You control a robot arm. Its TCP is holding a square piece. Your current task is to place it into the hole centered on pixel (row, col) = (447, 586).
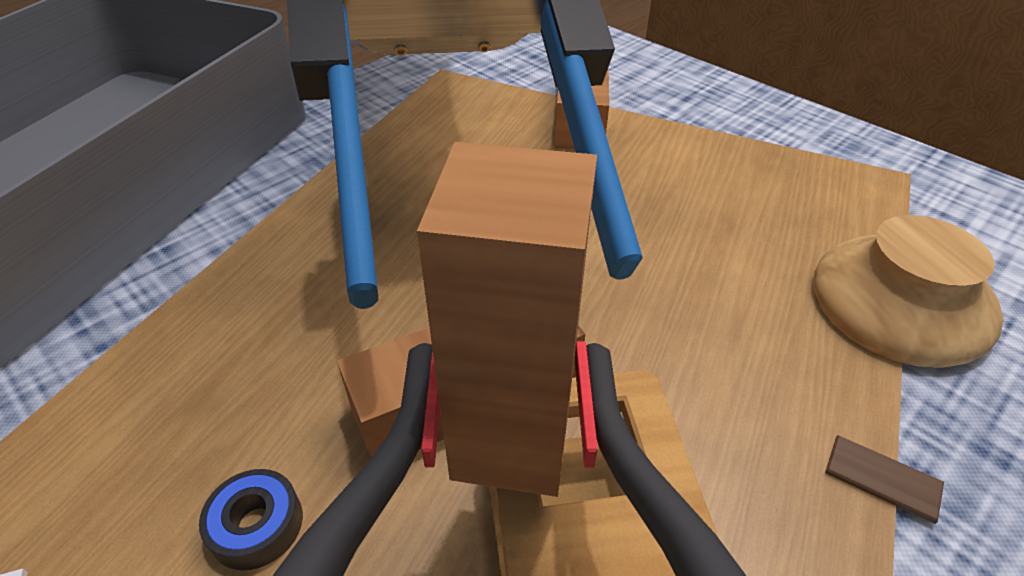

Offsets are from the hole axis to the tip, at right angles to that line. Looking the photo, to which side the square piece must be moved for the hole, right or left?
Right
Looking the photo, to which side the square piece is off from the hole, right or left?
Left
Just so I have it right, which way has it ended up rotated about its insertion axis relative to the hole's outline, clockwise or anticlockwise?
Clockwise
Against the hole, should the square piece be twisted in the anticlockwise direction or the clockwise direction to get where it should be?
anticlockwise
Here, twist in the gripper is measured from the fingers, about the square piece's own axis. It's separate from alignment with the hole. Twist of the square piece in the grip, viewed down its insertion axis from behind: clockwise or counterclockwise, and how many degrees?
Clockwise 10°
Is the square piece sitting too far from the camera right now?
No
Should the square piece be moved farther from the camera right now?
Yes
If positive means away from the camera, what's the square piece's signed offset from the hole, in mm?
-5 mm
